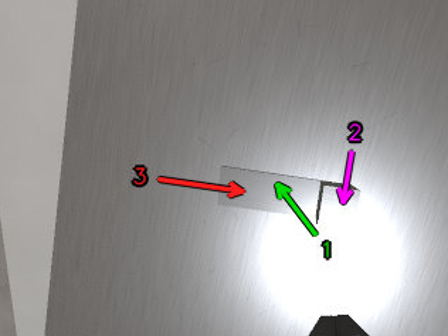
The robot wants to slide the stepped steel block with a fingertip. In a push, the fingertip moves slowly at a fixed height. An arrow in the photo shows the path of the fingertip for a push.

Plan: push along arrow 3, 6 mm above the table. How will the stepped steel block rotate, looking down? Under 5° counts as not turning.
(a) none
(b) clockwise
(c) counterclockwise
a

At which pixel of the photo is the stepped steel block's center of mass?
(309, 199)

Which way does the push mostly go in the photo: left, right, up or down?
right

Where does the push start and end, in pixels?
From (159, 179) to (241, 191)
